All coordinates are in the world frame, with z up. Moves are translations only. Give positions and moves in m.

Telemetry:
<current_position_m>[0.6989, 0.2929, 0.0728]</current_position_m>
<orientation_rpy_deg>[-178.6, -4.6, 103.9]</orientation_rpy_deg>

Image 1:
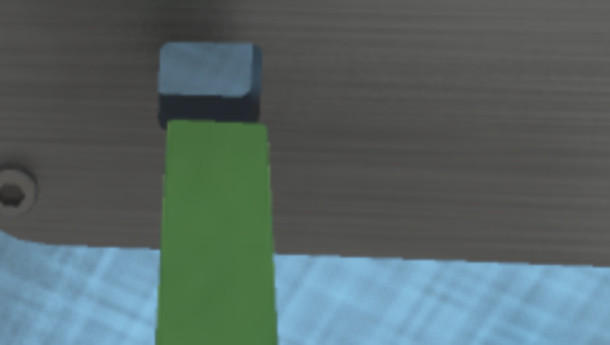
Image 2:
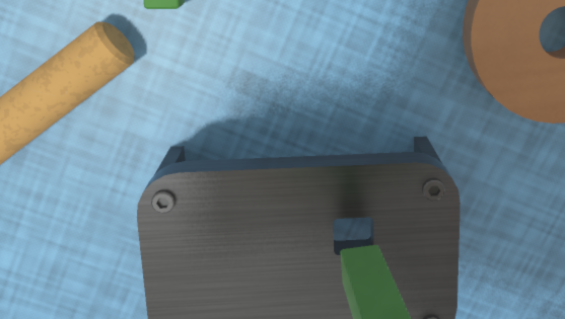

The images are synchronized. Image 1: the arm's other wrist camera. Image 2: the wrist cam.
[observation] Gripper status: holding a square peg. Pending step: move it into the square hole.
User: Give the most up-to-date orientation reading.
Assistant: [-178.6, -4.6, 103.9]
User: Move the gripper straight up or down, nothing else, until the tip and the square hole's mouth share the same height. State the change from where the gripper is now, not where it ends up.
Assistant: [0.0000, 0.0000, -0.0103]
